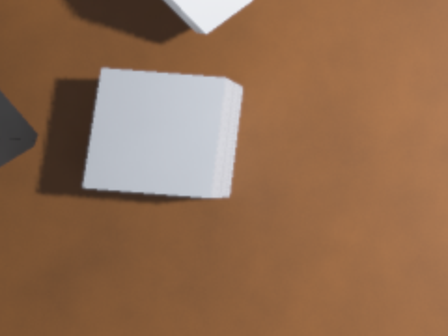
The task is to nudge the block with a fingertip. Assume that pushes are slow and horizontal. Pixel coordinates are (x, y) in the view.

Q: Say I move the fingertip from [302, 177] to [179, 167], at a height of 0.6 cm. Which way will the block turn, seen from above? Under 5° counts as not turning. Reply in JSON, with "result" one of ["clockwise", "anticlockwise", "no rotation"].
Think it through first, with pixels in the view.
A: In the view, it goes mostly left.
The center of mass is at [167, 134]. Projected to the push's height, it's at [174, 135].
The push's line passes below the center of mass.
Pushing left, below the center of mass, turns it clockwise.
Answer: {"result": "clockwise"}
